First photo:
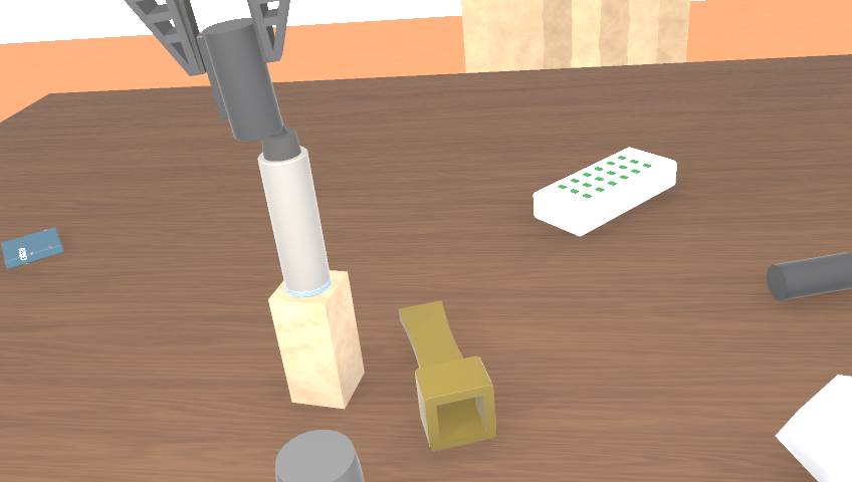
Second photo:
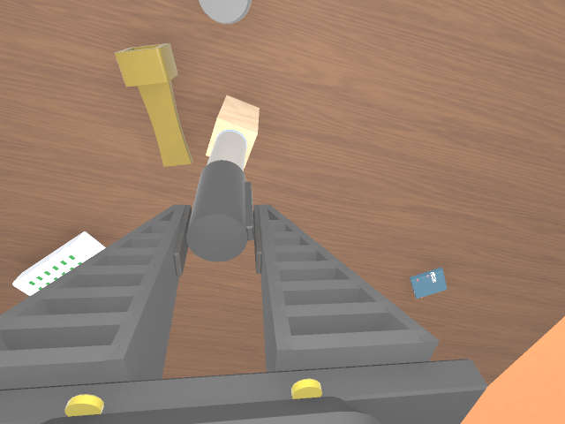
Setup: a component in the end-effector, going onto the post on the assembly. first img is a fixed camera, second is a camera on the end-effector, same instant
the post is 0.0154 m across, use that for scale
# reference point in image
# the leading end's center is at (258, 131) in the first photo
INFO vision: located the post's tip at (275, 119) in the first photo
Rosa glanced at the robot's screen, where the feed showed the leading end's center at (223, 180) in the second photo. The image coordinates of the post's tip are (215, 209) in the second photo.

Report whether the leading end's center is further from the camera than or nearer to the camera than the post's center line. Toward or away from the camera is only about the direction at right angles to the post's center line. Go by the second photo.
Nearer

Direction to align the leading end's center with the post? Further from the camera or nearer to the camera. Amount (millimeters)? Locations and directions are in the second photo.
Further, 16.1 mm

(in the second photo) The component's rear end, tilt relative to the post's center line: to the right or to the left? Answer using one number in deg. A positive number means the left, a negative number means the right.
-3.5

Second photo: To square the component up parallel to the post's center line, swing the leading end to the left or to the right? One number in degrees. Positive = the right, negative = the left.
3.5
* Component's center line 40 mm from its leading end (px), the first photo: (229, 27)
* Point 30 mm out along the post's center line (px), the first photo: (260, 44)
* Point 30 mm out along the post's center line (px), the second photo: (204, 252)
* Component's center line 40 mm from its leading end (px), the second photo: (217, 238)
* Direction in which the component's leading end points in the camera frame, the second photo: [-0.11, -0.54, 0.83]
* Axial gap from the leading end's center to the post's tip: 1.2 mm
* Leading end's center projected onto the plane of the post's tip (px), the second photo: (223, 179)
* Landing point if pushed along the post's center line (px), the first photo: (259, 134)
